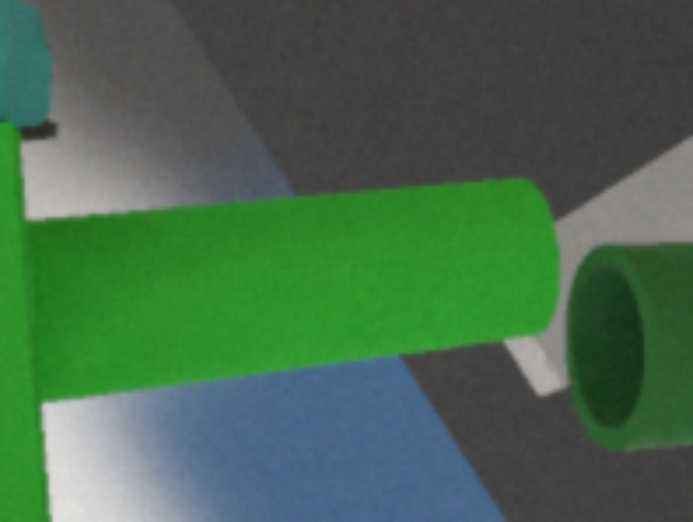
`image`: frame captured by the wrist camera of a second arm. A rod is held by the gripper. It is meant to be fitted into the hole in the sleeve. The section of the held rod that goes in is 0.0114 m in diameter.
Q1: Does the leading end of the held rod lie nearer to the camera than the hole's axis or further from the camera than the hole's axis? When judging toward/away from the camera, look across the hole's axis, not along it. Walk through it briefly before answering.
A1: Leading end at (526, 257), hole at (607, 346)
Gap along the axis ≈ 4.8 mm
Pushed straight in, it lands at (586, 255)
Its miss has a component of 17.1 px further from the camera
Scale that way ≈ 5.9 px/mm
Offset = 17.1 / 5.9 = 2.9 mm
Final answer: further
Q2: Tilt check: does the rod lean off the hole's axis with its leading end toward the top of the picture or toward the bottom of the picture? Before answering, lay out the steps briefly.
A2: Leading end at (526, 257)
30 mm back along its center line: (88, 305)
If it were straight, that would be at (85, 268)
The difference has a component of 37.4 px toward the bottom of the picture
At about 15.94 px/mm, that's 37.4 / 15.94 = 2.3 mm
Its back end leans asin(2.3 / 30) = 4° that way, so its leading end points toward the top of the picture
Final answer: up
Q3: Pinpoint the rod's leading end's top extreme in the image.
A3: (518, 178)
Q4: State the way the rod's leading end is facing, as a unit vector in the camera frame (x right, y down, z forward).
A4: [0.86, -0.08, 0.51]
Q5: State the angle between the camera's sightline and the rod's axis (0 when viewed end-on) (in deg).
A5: 66
